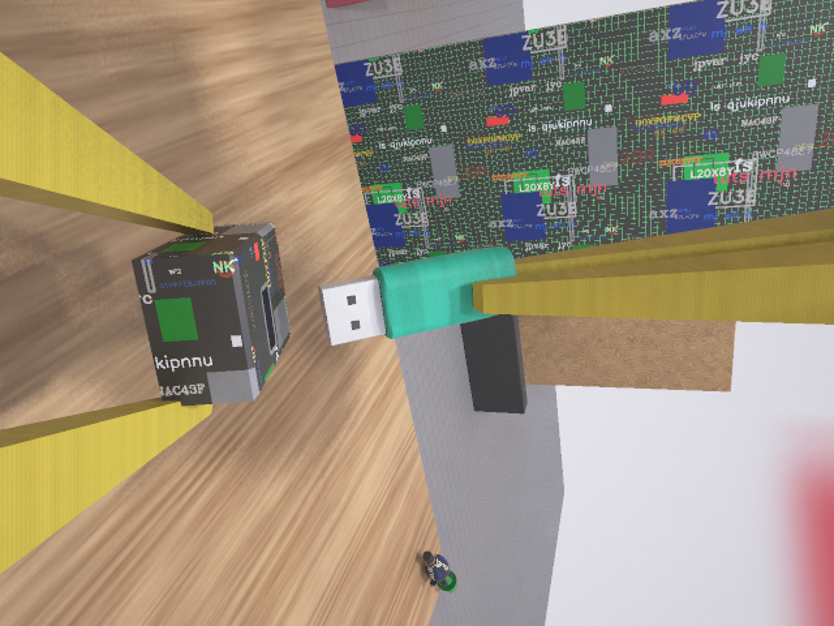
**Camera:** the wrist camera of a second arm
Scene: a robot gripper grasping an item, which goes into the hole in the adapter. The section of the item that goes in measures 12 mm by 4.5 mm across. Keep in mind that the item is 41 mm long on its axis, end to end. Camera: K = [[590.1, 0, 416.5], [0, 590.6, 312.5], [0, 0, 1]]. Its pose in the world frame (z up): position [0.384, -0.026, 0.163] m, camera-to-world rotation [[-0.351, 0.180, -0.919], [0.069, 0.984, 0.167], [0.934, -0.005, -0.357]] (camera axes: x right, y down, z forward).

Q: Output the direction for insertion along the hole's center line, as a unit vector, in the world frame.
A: [0.36, 0.00, -0.93]

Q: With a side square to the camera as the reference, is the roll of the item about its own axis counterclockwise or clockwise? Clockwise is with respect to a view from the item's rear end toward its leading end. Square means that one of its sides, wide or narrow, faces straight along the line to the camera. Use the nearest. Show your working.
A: Across its leading end, its midline runs from (319, 287) to (328, 343)
Square to the camera, that would run from (317, 286) to (330, 344)
So it's rolled about 15° counterclockwise
Answer: Counterclockwise

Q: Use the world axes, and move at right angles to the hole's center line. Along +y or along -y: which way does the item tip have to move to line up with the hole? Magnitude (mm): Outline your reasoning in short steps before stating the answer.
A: Move toward the bottom of the picture ≈ -0.2 mm, along [0.15, 0.99, 0.06]
Move to the far side ≈ -2.4 mm, along [-0.92, 0.16, -0.35]
y: -0.2 × 0.99 + -2.4 × 0.16 = -0.6 mm
Answer: -y, 0.6 mm

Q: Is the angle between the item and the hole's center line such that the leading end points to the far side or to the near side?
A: Near side

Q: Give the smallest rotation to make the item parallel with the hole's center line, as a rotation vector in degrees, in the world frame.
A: [-5, 17, -2]

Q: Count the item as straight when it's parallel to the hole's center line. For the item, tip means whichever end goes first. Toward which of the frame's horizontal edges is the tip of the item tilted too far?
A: Toward the bottom edge

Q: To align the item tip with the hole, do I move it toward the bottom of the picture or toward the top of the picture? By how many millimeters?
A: Up, 0.2 mm

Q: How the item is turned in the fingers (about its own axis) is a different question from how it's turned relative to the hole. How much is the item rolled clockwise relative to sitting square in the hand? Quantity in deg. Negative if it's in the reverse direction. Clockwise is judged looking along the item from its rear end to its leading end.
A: -1

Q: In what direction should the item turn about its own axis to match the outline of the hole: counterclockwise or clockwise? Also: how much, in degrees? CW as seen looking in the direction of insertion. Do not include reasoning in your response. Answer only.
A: Counterclockwise, 2°

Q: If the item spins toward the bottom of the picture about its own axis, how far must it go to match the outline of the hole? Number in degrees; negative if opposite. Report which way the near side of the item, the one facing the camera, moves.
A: 2
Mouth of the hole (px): (268, 318)
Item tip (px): (324, 315)
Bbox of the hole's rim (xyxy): [261, 285, 275, 351]
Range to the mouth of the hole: 12.1 cm
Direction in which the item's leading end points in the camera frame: [-0.94, 0.20, -0.27]
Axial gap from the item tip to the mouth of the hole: 10.6 mm
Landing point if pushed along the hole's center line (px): (272, 319)
